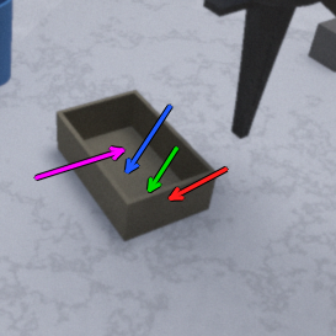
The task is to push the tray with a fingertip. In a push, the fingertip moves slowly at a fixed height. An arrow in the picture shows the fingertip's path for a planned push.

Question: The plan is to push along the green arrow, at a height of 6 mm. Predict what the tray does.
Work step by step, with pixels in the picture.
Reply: The push goes from (176, 148) to (149, 190).
In the picture, it goes mostly down.
The center of mass is at (130, 164). Projected to the push's height, it's at (129, 172).
The push's line passes right of the center of mass.
Pushing down, right of the center of mass, turns it clockwise.
Answer: It slides, and turns clockwise by about 25° (seen from above).
